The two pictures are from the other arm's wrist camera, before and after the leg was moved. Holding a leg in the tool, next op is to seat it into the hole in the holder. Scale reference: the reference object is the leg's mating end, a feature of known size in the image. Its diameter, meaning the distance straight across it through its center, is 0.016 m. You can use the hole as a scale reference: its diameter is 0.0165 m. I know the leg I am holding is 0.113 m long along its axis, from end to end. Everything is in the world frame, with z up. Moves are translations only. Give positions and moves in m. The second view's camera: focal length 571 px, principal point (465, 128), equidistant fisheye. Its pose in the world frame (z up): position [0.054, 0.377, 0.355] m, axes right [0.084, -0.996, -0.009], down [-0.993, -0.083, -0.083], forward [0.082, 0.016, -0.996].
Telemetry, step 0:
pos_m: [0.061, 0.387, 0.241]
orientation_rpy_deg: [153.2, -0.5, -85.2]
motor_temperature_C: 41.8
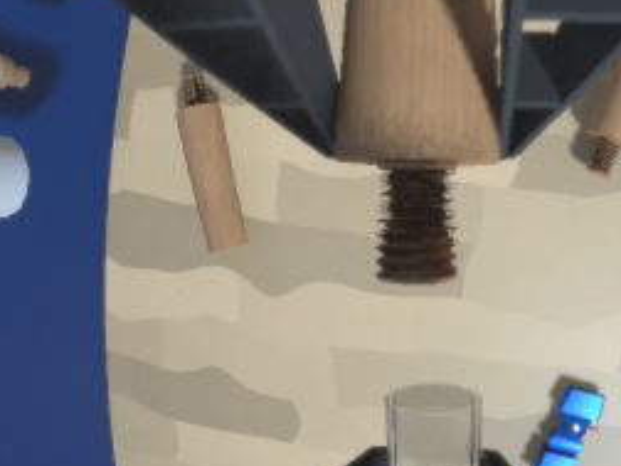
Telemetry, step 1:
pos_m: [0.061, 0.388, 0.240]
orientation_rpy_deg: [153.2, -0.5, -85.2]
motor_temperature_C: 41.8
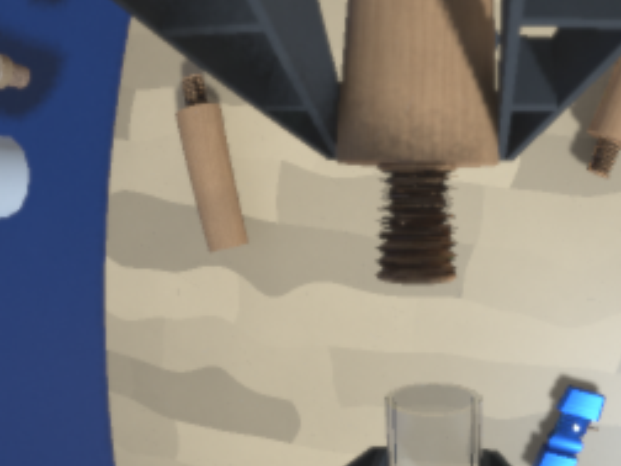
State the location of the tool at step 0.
[0.061, 0.387, 0.241]
